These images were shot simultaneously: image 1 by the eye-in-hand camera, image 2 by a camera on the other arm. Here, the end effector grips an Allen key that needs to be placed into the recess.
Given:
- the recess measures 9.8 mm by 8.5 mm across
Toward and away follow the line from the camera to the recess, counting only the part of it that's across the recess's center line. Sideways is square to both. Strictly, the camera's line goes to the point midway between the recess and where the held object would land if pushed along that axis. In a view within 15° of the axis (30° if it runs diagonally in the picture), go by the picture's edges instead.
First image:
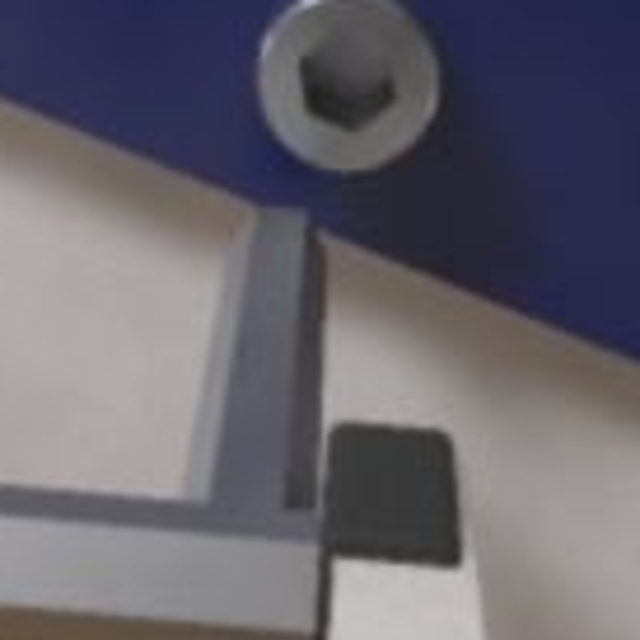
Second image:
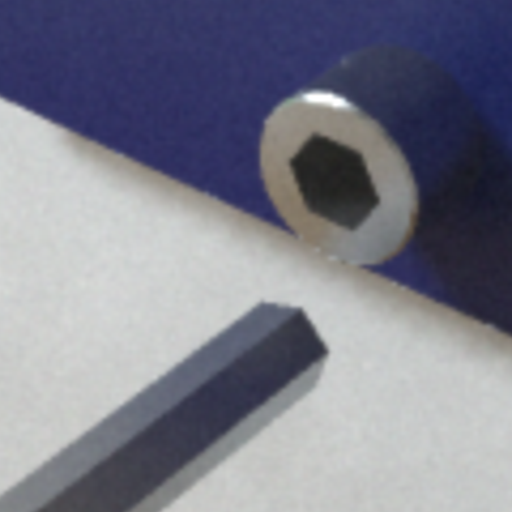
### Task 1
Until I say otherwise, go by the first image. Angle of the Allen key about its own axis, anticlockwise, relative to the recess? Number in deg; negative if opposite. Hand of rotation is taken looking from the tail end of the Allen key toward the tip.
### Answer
18

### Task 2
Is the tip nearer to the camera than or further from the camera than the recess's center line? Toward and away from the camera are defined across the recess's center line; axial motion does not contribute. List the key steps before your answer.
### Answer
The first image: tip at (278, 249), recess at (347, 81)
The second image: tip at (292, 341), recess at (333, 182)
Let g be the gap along the axis, d the offset away from the first image's camera, and s the offset to the right in the first image
s ≈ -4.4 mm
In the first image it looks 15.2 mm out along the axis: 0.24 g + 0.97 d + 0.05 s = 15.2
In the second image it looks 11.8 mm out along the axis: 0.7 g + 0.44 d - 0.57 s = 11.8
Solving: g = 3.9 mm, d = 14.9 mm
=> Further

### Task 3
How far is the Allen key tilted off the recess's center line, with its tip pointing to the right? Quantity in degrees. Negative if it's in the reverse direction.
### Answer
-1

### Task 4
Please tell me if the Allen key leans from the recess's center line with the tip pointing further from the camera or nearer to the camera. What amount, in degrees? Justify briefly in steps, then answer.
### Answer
Tip at (278, 249)
50 mm back along its center line: (253, 463)
If it were straight, that would be at (242, 491)
The difference has a component of 29.0 px nearer to the camera
At about 14.97 px/mm, that's 29.0 / 14.97 = 1.9 mm
Its tail end leans asin(1.9 / 50) = 2° that way, so its tip points further from the camera
=> 2 degrees further
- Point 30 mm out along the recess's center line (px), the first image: (340, 175)
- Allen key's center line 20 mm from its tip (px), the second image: (159, 444)
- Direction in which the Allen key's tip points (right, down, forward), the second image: [0.65, -0.31, 0.70]
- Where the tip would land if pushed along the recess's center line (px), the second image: (316, 321)
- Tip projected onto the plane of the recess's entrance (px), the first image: (280, 236)

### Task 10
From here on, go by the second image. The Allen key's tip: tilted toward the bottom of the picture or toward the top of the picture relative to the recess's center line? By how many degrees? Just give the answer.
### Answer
1 degree down
